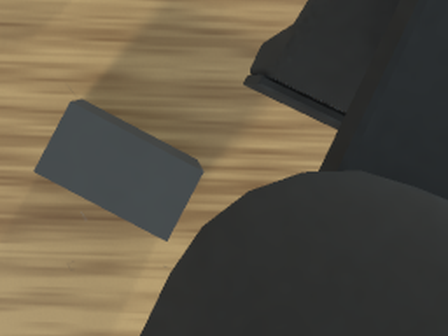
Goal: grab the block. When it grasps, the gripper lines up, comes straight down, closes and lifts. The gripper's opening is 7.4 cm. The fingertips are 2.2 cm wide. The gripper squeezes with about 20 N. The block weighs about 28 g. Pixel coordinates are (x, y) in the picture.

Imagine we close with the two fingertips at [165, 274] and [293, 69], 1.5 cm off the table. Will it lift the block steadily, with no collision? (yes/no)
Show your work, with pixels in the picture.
Way in: clear.
The fingers overlap it by 1.8 cm from their tips.
They only catch its edge, so the first finger pushes it aside.
Answer: no
